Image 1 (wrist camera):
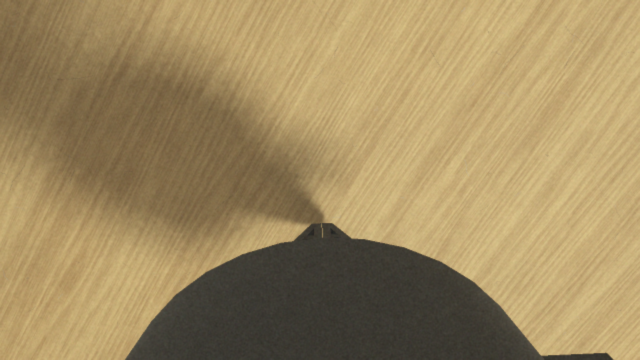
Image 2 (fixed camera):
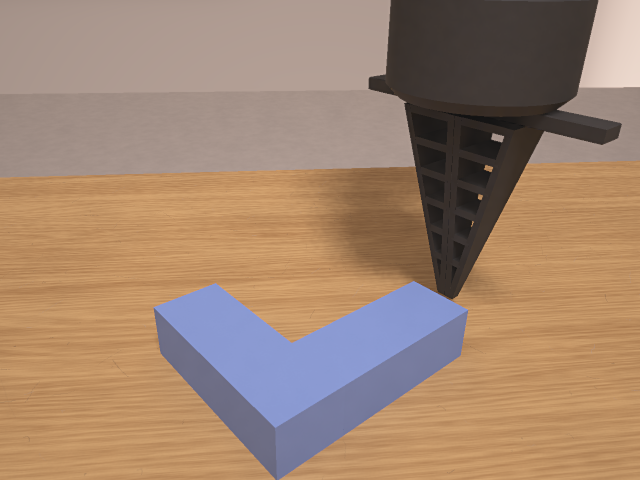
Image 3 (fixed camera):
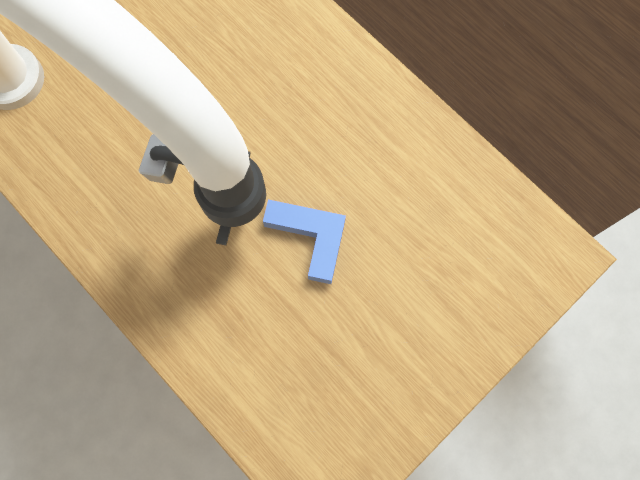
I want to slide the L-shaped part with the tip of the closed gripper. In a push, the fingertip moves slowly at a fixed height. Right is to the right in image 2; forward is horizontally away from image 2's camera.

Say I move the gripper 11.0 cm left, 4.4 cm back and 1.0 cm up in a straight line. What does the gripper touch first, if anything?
The L-shaped part
